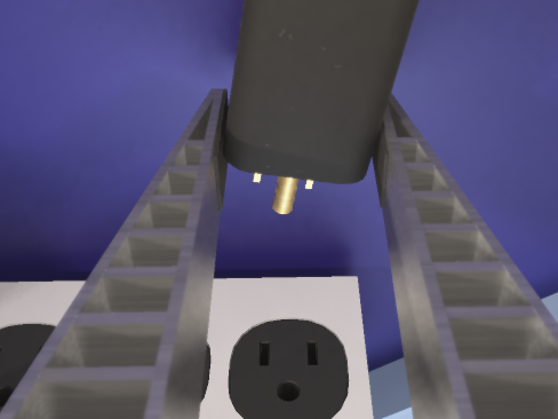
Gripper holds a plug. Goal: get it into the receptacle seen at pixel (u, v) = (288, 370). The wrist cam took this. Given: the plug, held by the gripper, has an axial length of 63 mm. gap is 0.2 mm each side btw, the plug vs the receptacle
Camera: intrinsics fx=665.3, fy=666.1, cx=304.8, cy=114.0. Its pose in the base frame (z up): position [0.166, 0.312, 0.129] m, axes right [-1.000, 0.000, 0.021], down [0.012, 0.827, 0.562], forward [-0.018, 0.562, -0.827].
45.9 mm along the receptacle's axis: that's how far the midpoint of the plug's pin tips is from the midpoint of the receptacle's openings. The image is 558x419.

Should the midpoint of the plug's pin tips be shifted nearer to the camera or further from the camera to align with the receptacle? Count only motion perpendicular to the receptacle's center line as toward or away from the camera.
Nearer

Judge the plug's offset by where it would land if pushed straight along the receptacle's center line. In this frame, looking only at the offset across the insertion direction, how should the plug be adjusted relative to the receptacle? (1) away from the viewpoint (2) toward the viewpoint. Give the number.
2

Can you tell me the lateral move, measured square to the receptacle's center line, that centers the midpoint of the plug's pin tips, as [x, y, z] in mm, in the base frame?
[-0.9, 0.0, 16.6]

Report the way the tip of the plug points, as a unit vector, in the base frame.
[0.18, 0.98, 0.00]

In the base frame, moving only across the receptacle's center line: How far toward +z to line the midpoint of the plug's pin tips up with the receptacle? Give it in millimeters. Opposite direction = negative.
17

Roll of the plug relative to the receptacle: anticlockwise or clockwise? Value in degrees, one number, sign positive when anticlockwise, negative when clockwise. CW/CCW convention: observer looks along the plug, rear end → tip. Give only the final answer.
0.0

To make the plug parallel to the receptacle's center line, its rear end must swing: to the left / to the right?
Left

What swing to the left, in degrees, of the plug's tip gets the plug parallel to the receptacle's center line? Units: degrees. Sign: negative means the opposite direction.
-10.5

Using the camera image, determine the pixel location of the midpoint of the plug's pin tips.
(282, 191)

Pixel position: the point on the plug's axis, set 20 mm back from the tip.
(296, 124)

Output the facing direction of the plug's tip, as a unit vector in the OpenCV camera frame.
[-0.18, 0.81, 0.55]

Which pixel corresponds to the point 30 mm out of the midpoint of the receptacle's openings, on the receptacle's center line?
(286, 291)

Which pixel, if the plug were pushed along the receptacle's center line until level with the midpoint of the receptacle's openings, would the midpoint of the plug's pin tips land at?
(285, 317)

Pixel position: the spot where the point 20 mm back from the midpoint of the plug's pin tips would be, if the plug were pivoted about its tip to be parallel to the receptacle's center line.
(280, 123)
